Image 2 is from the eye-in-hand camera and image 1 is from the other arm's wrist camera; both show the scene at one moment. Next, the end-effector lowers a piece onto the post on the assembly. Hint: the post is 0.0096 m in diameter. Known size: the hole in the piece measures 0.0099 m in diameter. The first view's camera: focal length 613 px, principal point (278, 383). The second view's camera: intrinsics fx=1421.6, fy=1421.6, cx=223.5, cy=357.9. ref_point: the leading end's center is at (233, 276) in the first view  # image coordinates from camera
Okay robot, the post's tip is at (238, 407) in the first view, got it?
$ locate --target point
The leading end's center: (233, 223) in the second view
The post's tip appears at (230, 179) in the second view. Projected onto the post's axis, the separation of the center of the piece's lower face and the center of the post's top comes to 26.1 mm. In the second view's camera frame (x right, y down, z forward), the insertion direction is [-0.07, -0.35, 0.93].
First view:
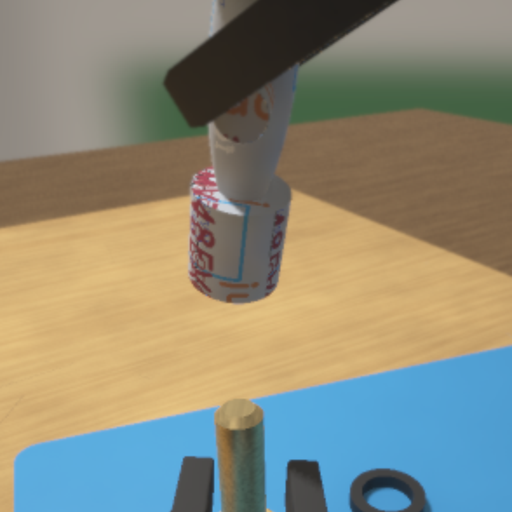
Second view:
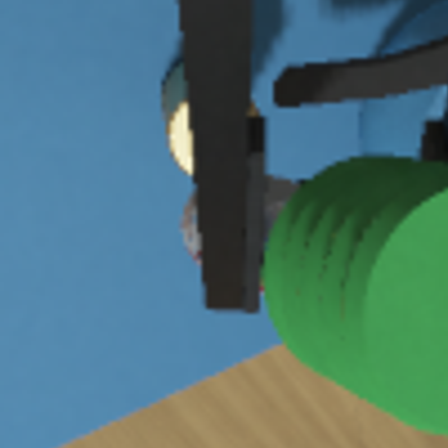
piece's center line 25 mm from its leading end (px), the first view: (247, 131)
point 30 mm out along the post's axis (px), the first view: (230, 257)
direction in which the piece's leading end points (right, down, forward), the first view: [-0.13, 0.69, 0.71]
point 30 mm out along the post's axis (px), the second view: (246, 231)
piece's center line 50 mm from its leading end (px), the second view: (369, 270)
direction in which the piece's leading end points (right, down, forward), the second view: [-0.28, -0.19, 0.94]
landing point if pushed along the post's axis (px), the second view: (221, 179)
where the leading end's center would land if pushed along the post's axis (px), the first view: (240, 403)
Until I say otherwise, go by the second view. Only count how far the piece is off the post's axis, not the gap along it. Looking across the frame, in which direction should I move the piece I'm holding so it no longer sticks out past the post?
To the right.
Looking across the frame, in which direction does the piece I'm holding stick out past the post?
To the left.
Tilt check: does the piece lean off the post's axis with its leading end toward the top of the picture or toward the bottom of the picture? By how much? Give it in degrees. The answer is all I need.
down, 9°
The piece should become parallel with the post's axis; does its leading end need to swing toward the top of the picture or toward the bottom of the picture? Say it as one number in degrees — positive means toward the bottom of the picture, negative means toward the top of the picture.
-9
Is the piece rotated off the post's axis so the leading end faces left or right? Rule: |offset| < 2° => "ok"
left
